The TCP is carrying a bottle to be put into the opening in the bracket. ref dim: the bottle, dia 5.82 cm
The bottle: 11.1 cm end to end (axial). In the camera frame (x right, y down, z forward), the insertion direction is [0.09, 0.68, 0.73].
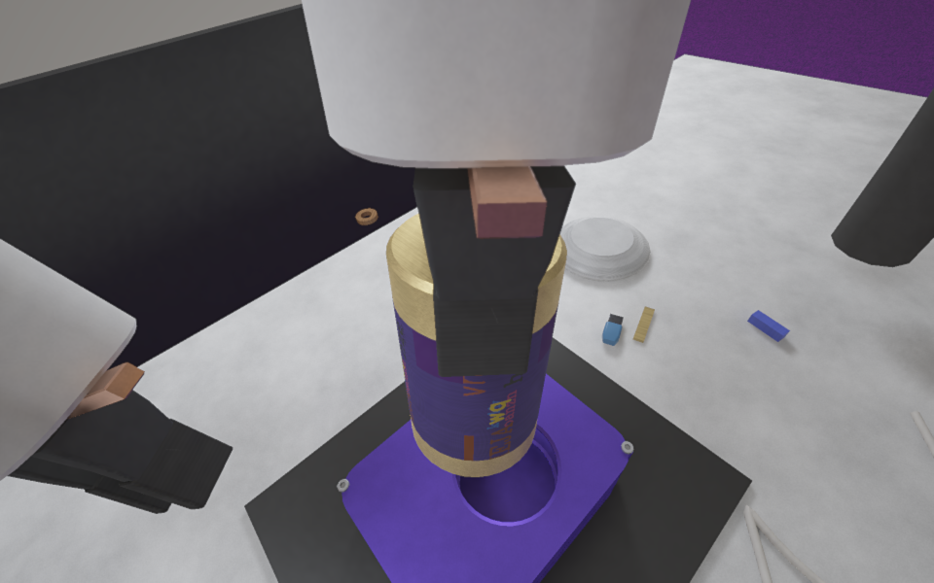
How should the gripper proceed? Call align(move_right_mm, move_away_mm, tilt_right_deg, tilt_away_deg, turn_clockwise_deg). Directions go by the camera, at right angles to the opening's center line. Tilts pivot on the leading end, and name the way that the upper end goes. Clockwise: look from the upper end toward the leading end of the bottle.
align(14.1, 0.7, -6, -8, 0)
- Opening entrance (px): x=505, y=464
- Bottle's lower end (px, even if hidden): x=473, y=419
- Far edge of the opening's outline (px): x=499, y=416
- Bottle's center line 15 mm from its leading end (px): x=474, y=399
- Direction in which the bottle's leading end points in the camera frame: [0.00, 0.79, 0.62]
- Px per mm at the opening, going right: 1.7
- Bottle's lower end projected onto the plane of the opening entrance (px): x=482, y=468
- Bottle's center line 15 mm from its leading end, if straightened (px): x=471, y=404
